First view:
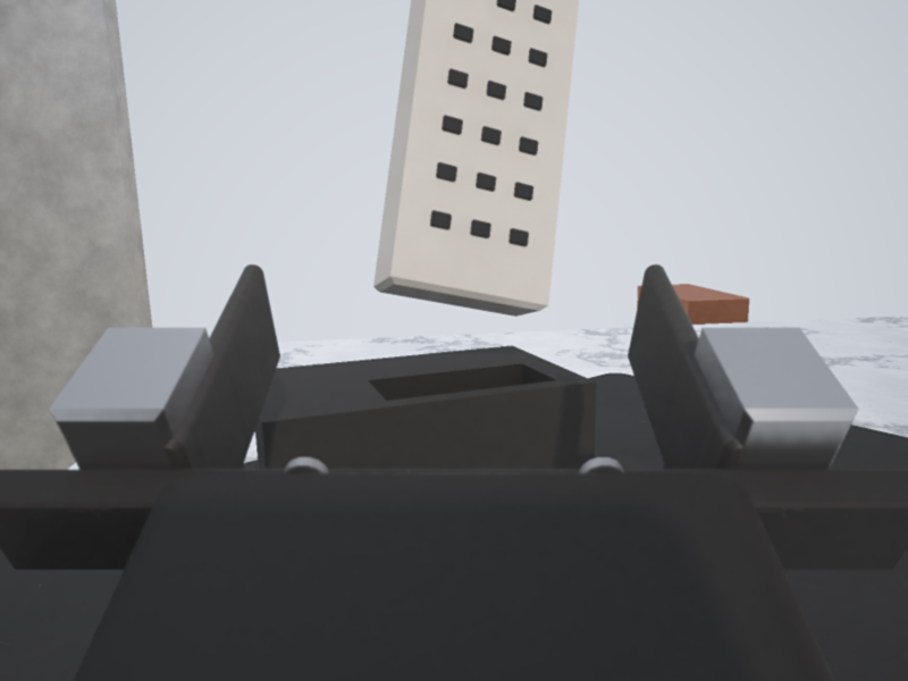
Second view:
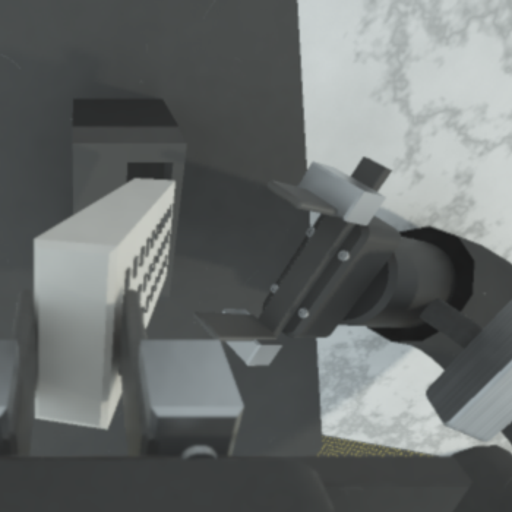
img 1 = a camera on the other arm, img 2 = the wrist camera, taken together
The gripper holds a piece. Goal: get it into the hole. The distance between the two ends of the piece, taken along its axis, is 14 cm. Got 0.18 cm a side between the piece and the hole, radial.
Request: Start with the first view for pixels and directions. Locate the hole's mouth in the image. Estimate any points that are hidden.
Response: (461, 380)

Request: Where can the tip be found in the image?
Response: (459, 301)

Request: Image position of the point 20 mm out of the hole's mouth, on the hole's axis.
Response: (459, 304)

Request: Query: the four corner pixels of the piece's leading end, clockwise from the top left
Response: (379, 292), (394, 283), (540, 310), (515, 316)

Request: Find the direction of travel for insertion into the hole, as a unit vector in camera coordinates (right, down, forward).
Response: [0.02, 0.98, 0.19]

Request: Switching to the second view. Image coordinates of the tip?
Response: (151, 227)

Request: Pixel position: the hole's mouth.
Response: (146, 210)

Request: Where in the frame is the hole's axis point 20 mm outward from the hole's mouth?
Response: (151, 227)

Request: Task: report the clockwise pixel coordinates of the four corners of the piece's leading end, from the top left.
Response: (138, 181), (171, 183), (163, 271), (132, 269)

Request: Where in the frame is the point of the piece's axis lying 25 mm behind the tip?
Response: (143, 238)

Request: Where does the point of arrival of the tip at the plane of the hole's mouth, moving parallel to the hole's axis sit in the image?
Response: (146, 210)

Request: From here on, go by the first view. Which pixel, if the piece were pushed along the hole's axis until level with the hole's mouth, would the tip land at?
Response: (461, 380)

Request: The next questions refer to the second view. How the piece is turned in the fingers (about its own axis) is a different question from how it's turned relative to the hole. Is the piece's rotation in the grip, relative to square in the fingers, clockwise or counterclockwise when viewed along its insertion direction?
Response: Clockwise

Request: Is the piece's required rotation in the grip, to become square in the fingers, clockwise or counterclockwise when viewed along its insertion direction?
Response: Counterclockwise

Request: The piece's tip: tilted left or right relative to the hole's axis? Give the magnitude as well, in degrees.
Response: 9° right

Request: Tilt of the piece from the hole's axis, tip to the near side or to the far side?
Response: Far side

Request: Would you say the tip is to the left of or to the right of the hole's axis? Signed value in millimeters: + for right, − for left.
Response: 0.0
